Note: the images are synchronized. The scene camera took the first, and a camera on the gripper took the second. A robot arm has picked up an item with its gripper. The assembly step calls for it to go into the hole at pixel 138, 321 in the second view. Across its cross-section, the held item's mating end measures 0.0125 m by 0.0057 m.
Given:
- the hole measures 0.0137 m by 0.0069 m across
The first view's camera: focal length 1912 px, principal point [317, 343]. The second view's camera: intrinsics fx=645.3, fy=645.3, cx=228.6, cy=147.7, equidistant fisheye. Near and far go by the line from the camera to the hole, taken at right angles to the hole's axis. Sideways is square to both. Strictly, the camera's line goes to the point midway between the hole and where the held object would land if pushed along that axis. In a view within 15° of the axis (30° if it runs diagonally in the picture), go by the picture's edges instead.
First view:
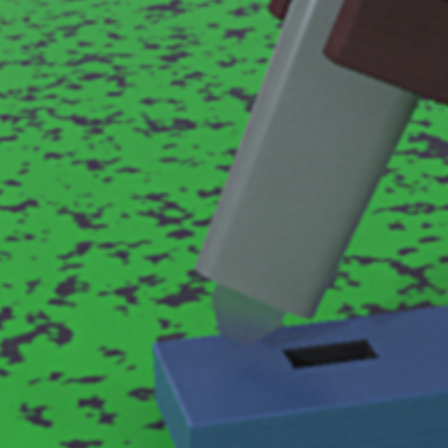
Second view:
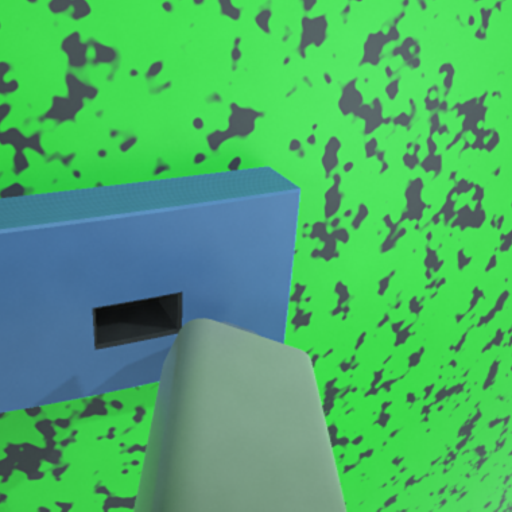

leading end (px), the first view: [234, 338]
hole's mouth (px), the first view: [330, 353]
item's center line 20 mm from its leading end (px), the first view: [280, 230]
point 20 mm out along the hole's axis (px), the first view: [328, 243]
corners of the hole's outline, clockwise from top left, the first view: [286, 350], [363, 340], [375, 357], [296, 367]
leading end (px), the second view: [236, 331]
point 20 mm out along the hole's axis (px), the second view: [187, 398]
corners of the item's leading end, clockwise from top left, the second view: [224, 321], [253, 330], [247, 341], [219, 331]
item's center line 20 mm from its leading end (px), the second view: [237, 415]
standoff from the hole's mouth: 3.5 mm
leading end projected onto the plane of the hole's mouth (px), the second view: [227, 320]
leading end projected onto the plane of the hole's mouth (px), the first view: [235, 357]
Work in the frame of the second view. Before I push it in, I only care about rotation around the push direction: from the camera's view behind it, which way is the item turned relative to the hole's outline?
Clockwise
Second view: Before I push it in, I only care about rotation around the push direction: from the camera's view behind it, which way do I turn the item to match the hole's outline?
Counterclockwise
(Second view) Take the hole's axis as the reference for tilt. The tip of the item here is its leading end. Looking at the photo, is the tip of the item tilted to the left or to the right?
To the right.
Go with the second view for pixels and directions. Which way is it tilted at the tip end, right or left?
right
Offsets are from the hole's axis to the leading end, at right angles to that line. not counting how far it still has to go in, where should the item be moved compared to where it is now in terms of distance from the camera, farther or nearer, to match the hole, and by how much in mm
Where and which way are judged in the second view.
nearer, 10.9 mm
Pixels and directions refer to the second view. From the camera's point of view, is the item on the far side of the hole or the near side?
The far side
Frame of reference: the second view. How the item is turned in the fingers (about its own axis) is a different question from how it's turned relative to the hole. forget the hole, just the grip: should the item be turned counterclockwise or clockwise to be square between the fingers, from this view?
counterclockwise
